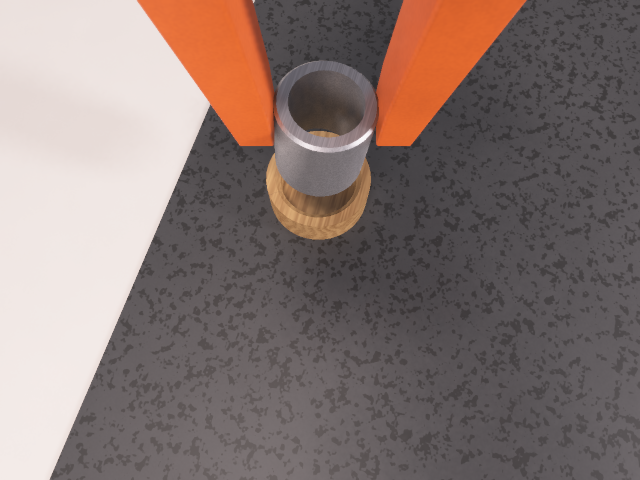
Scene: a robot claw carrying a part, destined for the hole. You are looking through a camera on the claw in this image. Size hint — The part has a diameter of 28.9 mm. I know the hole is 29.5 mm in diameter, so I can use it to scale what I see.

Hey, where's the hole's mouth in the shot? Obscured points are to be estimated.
(318, 177)

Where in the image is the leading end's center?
(319, 156)

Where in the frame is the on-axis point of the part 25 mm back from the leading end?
(325, 112)

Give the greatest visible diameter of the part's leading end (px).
88 px

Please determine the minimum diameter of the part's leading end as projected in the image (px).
78 px

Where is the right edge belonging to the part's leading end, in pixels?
(362, 157)

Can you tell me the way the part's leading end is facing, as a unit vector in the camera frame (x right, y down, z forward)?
[-0.07, 0.30, 0.95]

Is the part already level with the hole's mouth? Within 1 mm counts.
No

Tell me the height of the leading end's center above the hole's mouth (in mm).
24.7 mm

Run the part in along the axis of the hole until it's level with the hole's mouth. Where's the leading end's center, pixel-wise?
(318, 187)

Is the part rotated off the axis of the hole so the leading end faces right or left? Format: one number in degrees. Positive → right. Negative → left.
-4

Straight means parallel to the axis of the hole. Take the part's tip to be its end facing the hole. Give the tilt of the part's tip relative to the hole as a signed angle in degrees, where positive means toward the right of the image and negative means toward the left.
-4°

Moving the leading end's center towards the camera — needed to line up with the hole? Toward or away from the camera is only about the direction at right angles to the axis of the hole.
No

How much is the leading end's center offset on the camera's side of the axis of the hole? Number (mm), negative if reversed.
+4.2

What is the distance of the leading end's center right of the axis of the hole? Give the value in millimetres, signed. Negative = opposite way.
+0.2

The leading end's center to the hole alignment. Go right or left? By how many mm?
Left, 0.2 mm
